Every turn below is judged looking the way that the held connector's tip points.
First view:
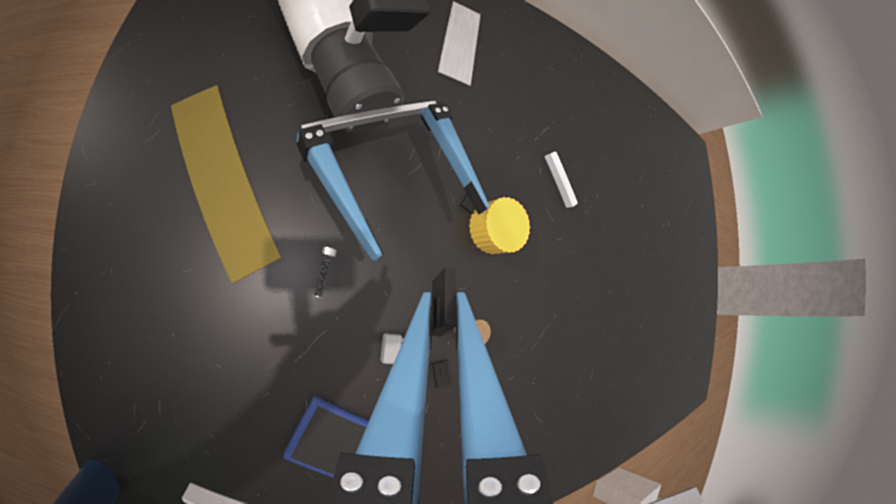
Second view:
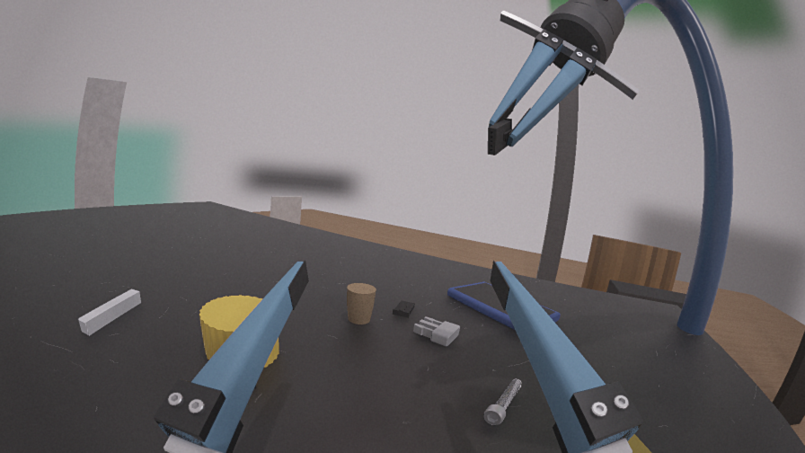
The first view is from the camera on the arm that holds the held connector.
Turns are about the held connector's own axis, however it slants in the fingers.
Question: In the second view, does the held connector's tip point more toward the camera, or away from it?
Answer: toward
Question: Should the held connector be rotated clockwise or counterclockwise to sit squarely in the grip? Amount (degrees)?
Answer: counterclockwise, 25 degrees
